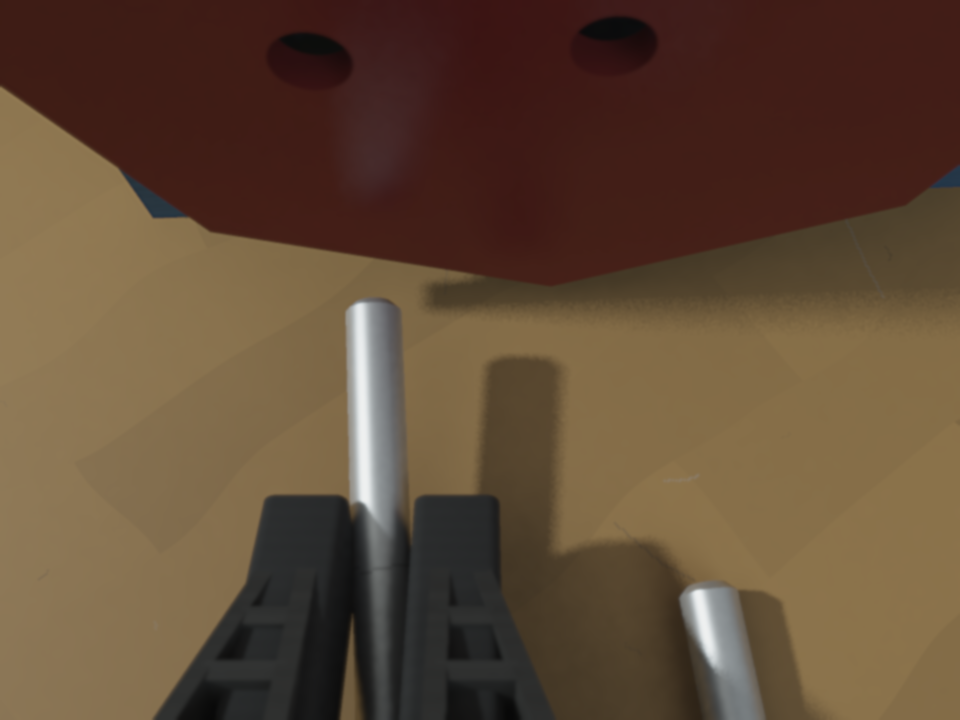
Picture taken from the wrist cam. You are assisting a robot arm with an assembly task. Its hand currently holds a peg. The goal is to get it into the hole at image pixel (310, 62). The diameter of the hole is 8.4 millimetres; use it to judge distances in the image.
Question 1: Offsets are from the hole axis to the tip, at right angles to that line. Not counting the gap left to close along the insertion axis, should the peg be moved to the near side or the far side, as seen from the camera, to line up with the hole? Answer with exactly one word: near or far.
near
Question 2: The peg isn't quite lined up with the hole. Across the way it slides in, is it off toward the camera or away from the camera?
away
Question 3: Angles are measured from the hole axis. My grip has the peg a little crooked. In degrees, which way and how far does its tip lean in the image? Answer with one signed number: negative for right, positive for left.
4°
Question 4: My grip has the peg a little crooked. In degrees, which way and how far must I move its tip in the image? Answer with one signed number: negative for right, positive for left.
-4°
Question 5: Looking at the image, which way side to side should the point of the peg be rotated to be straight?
Right
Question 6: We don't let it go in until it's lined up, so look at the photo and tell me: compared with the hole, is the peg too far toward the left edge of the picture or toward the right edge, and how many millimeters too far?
Toward the right edge, 8.5 mm
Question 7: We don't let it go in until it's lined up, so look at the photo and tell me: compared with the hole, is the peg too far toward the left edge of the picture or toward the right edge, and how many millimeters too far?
Toward the right edge, 8.5 mm
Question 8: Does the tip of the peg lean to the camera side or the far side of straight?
It leans to the camera side, by 6°.
